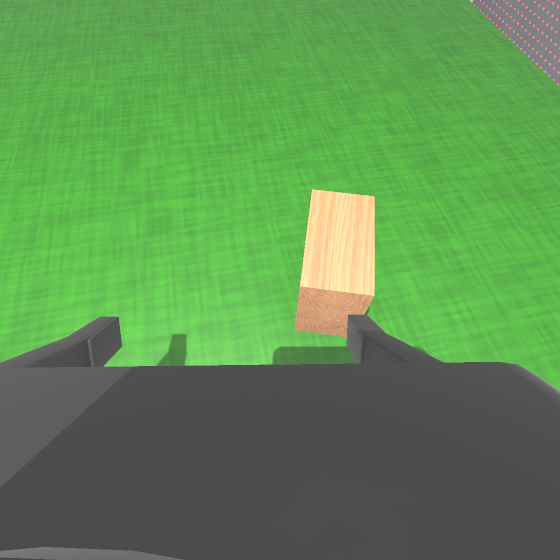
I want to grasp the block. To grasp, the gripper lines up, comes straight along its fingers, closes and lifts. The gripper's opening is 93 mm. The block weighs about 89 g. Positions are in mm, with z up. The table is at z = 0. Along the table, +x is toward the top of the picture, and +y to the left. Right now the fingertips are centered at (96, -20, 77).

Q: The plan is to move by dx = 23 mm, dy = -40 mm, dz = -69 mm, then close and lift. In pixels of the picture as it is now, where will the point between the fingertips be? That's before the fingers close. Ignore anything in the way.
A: (313, 339)

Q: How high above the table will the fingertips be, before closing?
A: 8 mm

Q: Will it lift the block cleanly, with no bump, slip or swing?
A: No
